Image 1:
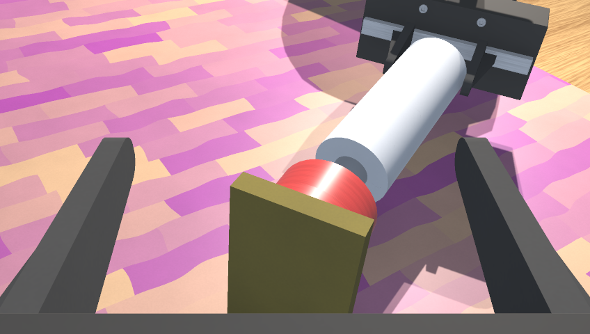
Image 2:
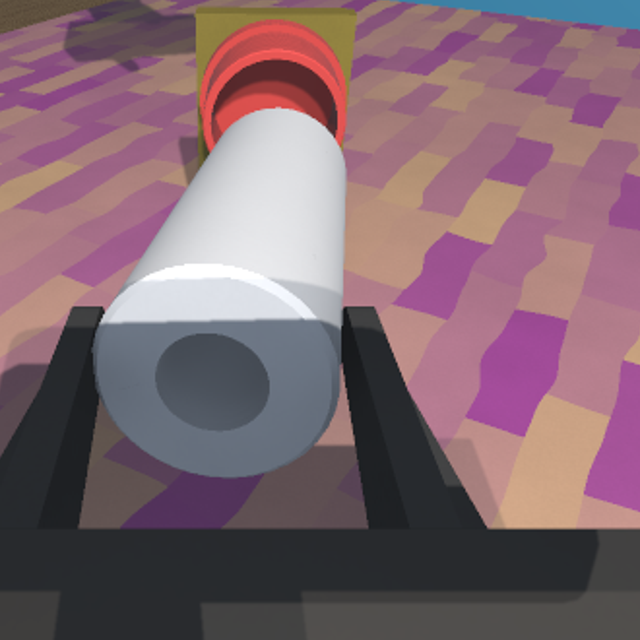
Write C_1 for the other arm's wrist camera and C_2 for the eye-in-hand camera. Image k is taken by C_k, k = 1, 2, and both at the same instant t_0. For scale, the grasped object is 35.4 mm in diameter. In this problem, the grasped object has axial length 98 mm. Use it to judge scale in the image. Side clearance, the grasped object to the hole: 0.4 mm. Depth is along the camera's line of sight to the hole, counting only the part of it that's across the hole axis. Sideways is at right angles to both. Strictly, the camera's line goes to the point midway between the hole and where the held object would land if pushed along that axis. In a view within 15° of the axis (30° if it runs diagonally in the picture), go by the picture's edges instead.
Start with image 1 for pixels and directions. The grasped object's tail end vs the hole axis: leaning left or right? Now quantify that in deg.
Right, 4°
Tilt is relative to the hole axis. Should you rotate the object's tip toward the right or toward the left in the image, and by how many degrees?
Toward the right, 4°
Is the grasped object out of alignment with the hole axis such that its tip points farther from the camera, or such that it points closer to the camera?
Farther
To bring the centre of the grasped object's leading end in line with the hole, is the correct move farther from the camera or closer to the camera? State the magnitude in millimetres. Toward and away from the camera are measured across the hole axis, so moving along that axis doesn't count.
Closer, 4 mm
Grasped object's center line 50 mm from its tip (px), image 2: (253, 253)
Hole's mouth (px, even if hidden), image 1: (327, 203)
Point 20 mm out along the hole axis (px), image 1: (345, 176)
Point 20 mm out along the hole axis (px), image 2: (275, 151)
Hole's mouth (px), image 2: (274, 125)
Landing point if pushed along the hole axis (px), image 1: (325, 210)
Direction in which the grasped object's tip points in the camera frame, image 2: [0.16, -0.49, 0.86]
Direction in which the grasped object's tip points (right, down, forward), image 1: [-0.53, 0.57, -0.62]
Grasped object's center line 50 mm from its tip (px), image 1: (398, 112)
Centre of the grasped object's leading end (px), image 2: (276, 178)
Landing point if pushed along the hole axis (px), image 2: (274, 137)
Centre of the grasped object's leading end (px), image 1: (350, 171)
